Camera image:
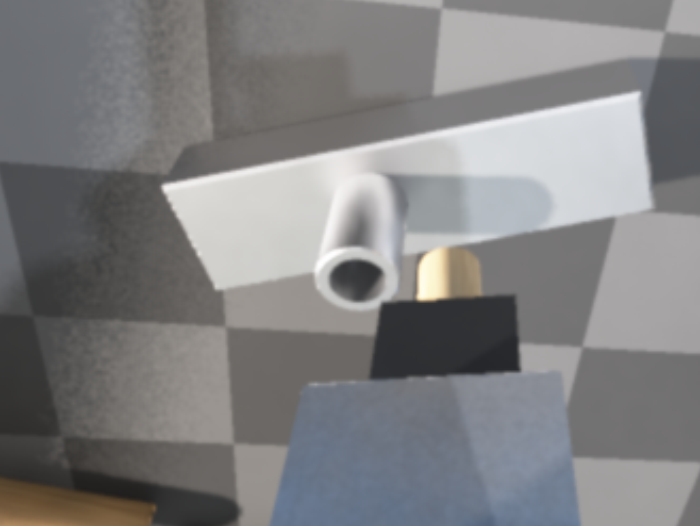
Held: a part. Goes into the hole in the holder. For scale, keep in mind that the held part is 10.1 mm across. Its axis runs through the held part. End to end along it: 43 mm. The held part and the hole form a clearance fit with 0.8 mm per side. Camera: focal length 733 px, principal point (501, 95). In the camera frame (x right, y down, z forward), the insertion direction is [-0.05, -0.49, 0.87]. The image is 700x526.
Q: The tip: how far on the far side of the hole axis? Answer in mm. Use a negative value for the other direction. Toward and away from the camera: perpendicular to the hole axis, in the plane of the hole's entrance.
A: -22
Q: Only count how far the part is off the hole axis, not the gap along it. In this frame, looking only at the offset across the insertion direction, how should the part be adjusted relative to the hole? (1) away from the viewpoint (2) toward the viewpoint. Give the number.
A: 1
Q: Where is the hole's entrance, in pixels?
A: (357, 281)
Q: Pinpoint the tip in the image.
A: (449, 269)
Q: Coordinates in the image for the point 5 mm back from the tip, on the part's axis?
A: (450, 291)
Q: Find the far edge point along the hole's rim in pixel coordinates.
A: (356, 302)
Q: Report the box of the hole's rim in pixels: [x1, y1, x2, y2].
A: [328, 259, 386, 302]
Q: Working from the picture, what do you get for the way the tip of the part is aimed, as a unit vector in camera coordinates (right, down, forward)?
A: [-0.07, -0.51, 0.86]
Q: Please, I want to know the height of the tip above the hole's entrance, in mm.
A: 19
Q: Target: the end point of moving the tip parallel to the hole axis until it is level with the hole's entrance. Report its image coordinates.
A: (451, 201)
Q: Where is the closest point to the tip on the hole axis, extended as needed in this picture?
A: (345, 354)
